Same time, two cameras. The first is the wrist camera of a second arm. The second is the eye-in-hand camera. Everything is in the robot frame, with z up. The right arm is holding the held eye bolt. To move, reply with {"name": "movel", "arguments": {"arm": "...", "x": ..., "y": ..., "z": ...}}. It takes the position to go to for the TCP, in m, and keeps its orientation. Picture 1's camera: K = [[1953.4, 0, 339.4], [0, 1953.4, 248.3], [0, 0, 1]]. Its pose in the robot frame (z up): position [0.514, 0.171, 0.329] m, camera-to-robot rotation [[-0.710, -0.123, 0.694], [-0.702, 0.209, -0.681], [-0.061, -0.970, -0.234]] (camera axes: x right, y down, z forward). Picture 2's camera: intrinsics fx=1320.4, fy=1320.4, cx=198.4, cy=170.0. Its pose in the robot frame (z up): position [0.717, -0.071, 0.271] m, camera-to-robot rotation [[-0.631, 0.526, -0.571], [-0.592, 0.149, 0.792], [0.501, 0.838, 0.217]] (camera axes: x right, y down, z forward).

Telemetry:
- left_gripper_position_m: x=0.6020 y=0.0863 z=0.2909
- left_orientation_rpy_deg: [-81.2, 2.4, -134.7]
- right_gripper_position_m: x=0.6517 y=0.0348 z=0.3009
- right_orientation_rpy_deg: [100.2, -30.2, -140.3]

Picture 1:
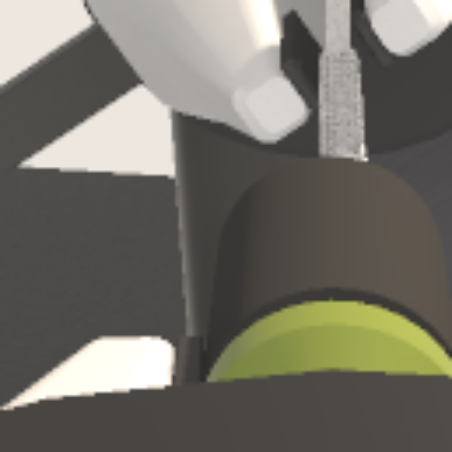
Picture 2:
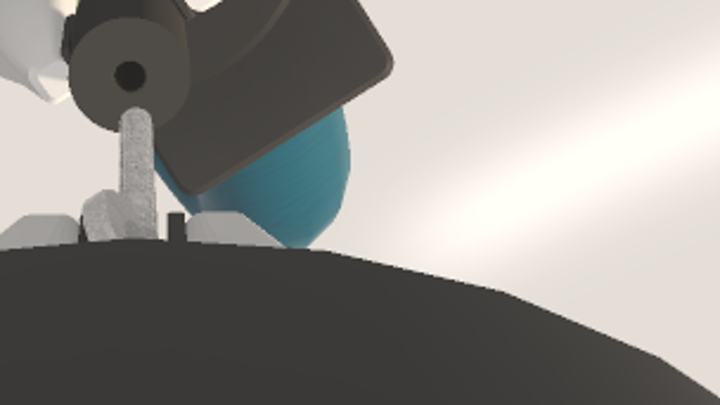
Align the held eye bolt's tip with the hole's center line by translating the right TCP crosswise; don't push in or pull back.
{"name": "movel", "arguments": {"arm": "right", "x": 0.6525, "y": 0.0358, "z": 0.3017}}
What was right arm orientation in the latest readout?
[100.2, -30.2, -140.3]
